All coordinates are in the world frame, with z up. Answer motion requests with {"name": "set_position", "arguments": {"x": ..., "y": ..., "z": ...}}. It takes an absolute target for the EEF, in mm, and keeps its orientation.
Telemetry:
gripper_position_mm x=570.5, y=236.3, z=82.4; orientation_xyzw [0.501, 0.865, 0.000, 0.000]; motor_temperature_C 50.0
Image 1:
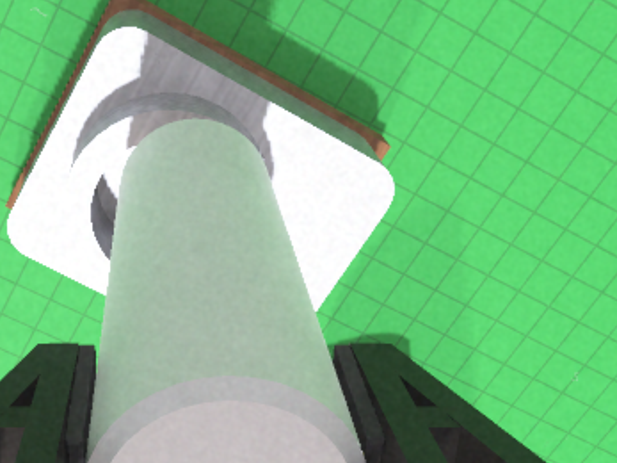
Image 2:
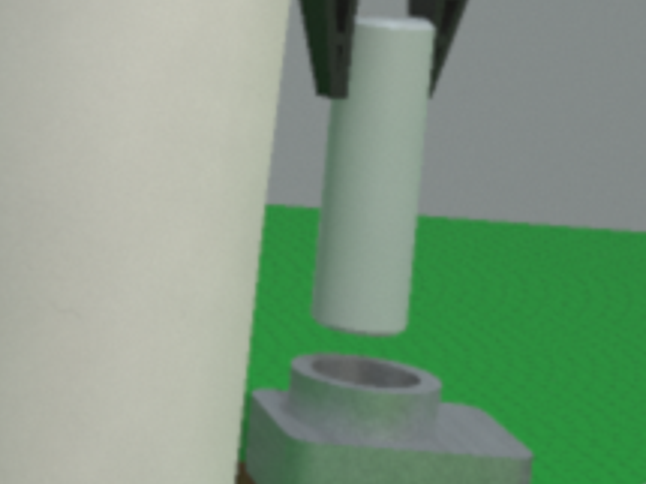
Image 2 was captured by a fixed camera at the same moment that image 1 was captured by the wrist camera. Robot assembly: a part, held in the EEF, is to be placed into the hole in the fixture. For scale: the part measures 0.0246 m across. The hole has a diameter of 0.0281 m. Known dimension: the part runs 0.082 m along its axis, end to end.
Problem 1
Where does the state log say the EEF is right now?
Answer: x=570.5, y=236.3, z=82.4
